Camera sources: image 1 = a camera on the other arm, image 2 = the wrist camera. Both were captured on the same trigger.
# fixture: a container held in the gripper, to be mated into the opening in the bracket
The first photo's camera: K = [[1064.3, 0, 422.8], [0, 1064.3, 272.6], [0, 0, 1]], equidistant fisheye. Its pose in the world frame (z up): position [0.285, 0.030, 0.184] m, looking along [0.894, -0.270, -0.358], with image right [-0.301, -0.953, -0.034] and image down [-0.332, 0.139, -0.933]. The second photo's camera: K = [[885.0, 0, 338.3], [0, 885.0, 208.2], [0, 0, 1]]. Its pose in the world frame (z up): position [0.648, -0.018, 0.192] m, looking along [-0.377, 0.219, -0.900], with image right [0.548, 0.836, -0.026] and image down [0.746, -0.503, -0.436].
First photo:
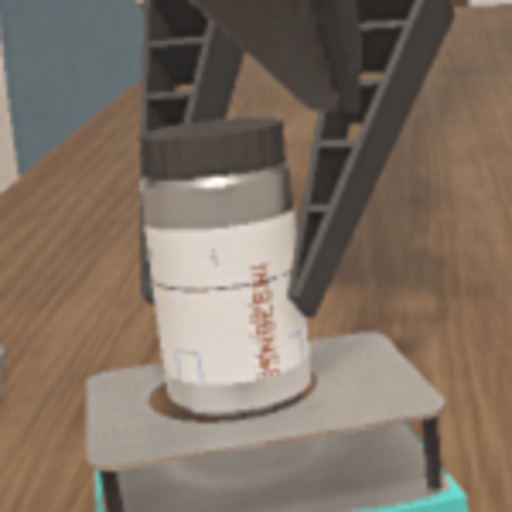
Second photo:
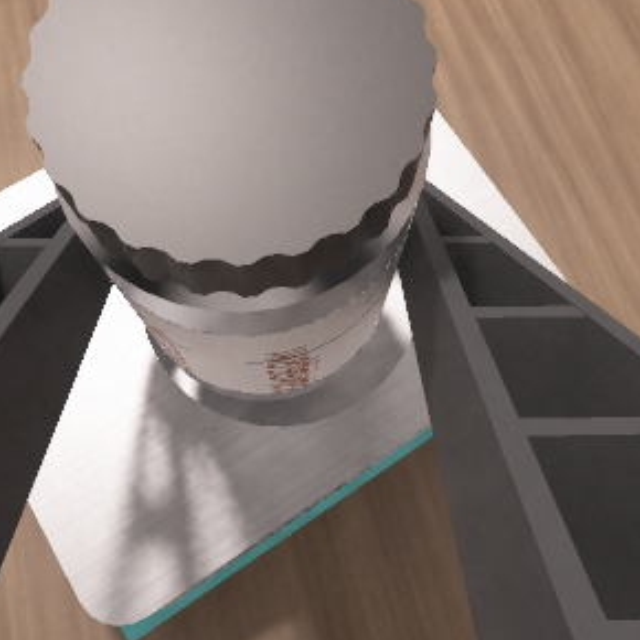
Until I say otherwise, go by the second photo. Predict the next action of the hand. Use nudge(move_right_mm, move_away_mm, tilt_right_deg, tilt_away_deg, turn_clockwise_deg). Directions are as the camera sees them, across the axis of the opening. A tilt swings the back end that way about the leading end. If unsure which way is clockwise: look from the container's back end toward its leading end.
nudge(2.9, -0.5, 0, 0, 0)
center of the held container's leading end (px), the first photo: [240, 389]
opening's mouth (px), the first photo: [232, 389]
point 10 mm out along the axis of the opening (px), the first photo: [228, 360]
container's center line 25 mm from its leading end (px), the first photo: [231, 314]
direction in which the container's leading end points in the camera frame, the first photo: [0.07, 0.96, 0.26]
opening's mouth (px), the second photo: [281, 283]
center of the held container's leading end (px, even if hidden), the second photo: [266, 282]
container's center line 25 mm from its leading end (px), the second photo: [259, 241]
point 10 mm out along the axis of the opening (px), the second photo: [279, 268]
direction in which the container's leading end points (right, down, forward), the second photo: [-0.03, 0.35, 0.94]
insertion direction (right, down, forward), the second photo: [-0.04, 0.35, 0.94]
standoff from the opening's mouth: 0.2 mm
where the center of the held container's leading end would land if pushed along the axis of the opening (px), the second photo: [266, 282]
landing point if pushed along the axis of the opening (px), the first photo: [240, 390]
